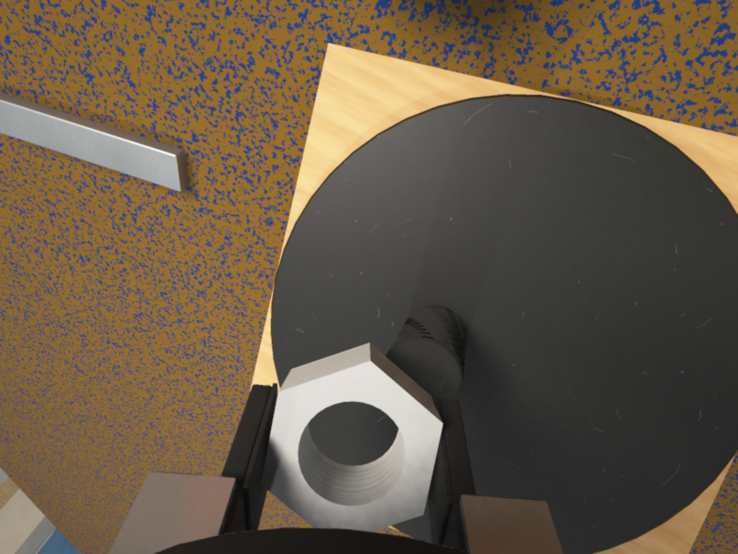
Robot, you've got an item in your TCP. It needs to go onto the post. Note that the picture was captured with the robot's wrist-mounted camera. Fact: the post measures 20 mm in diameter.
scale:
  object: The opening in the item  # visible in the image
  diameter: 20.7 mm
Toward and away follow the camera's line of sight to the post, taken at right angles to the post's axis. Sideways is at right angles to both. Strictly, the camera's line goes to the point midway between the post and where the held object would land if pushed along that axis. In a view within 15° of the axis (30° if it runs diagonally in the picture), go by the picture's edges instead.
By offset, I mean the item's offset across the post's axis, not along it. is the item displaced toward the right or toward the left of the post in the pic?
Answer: toward the left

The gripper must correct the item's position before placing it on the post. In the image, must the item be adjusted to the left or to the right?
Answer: To the right

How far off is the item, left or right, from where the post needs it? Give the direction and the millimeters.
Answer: 10 mm left

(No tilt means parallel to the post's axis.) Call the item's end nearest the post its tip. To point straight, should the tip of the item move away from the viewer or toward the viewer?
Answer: toward

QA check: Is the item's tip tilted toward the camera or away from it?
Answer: The tip is tilted 10° away from the camera.

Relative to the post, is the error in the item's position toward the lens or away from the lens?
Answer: Away from the lens

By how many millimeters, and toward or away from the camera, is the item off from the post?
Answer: 13 mm away from the camera.

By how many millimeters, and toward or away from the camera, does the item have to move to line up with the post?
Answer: 13 mm toward the camera.

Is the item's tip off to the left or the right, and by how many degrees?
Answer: The left, 10°
